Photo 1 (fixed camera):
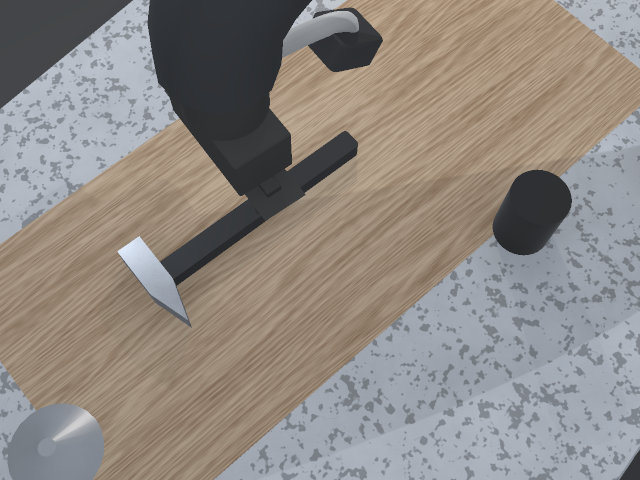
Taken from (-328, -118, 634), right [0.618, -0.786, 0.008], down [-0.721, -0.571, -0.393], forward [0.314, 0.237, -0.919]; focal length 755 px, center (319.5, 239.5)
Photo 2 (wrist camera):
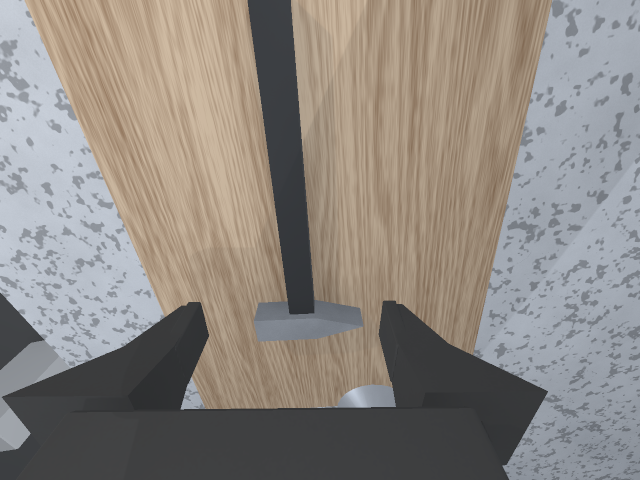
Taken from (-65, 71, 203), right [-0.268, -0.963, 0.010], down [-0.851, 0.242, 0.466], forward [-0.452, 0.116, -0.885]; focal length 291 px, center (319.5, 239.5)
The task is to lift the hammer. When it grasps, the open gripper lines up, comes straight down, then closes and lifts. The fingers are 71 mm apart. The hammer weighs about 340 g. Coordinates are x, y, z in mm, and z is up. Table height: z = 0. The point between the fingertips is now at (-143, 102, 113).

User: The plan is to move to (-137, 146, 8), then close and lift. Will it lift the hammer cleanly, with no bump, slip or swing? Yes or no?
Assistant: No

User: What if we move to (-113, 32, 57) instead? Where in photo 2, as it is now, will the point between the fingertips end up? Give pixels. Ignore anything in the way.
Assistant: (417, 166)

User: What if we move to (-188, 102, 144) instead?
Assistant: (323, 460)
